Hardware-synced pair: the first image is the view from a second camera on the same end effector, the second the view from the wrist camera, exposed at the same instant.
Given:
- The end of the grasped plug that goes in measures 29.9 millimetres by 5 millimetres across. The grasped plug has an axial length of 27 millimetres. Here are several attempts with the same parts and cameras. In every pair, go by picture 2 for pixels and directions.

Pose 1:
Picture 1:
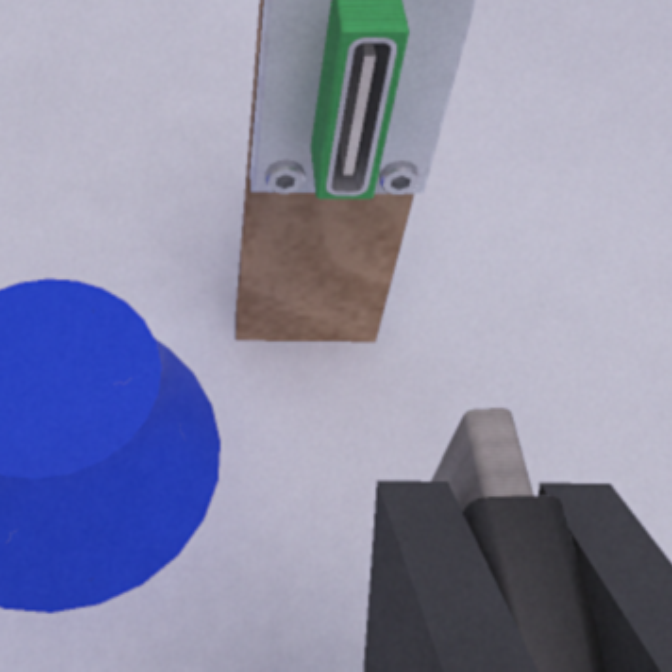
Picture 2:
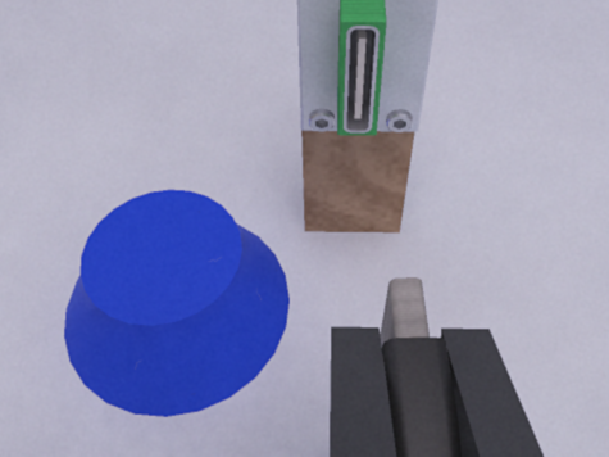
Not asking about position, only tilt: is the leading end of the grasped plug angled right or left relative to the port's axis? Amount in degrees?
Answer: left, 2°

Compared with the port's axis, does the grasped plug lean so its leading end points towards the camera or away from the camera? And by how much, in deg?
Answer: towards, 4°

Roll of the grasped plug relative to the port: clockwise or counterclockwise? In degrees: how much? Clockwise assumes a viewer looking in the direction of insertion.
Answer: 0°

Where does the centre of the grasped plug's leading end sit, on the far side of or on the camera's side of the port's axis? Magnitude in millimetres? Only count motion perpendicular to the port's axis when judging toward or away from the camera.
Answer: far side, 0.8 mm

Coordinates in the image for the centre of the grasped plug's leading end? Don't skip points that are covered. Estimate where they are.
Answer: [396, 319]

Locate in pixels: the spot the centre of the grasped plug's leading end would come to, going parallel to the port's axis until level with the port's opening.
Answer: [381, 84]

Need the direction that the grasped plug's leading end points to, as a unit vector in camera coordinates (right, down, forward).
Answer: [-0.03, -0.79, 0.62]

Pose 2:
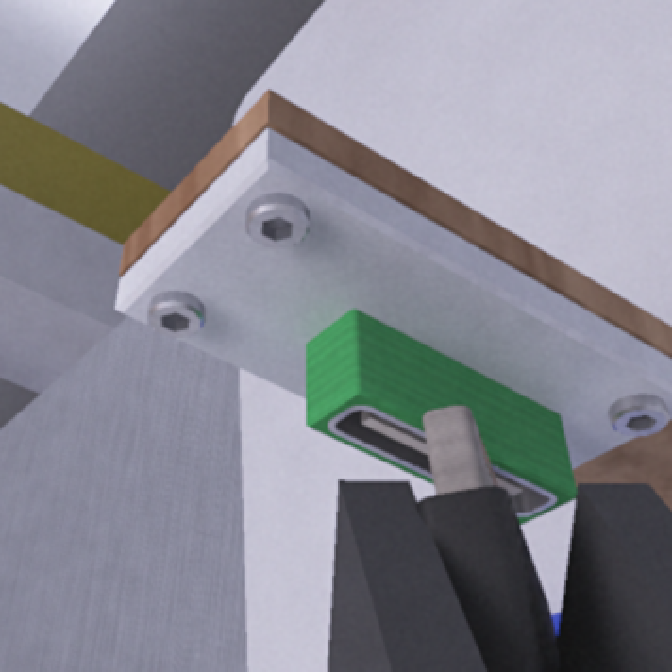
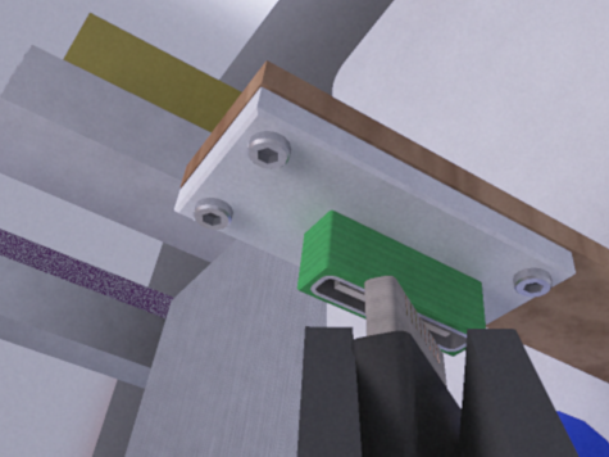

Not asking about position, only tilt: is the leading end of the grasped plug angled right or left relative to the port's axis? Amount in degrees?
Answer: left, 4°

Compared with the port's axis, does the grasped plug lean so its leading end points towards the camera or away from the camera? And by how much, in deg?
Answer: towards, 3°

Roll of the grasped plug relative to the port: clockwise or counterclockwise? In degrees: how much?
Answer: clockwise, 35°

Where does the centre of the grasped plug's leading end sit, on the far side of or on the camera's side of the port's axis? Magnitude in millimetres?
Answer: camera's side, 2.7 mm

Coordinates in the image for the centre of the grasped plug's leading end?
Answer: [407, 321]

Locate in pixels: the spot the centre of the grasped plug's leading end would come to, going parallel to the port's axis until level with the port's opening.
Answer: [407, 307]

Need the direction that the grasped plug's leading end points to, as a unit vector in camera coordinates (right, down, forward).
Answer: [0.01, -0.74, 0.67]
